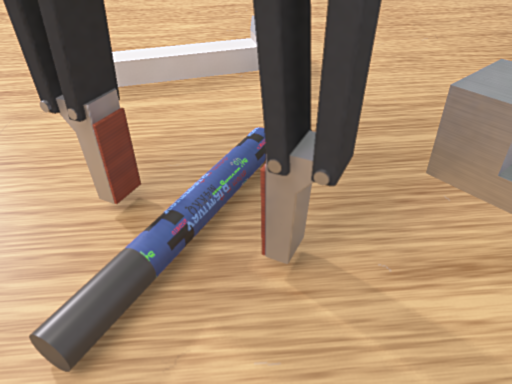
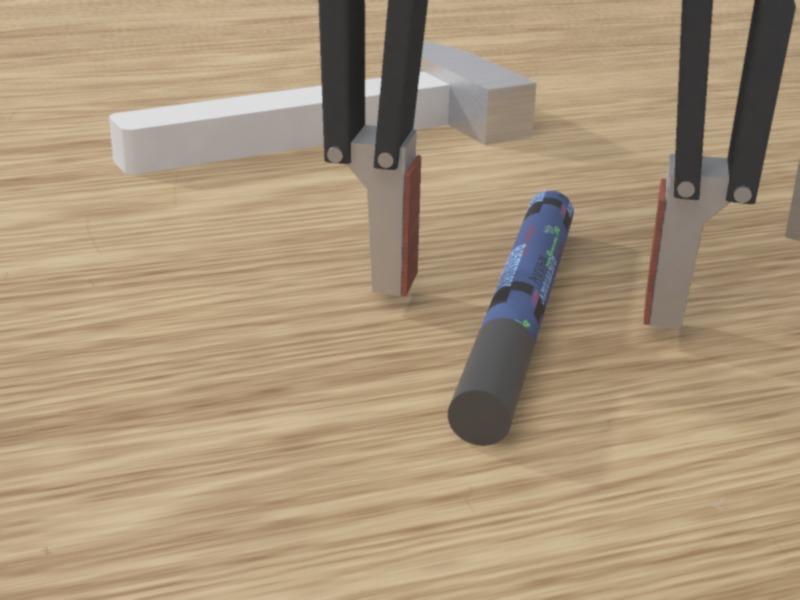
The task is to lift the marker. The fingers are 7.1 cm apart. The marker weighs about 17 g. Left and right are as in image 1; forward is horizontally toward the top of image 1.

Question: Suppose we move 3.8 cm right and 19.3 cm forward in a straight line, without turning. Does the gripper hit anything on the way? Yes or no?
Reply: Yes
